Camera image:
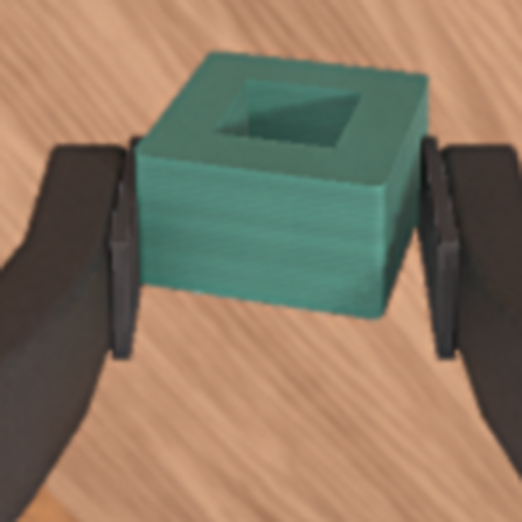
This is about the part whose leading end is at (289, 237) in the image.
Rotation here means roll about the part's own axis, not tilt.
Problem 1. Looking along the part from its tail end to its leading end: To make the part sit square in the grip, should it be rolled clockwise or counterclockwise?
counterclockwise

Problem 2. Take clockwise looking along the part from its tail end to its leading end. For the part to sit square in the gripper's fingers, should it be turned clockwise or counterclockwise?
counterclockwise

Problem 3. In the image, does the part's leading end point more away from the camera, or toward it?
away

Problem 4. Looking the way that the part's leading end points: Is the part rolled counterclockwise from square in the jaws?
no
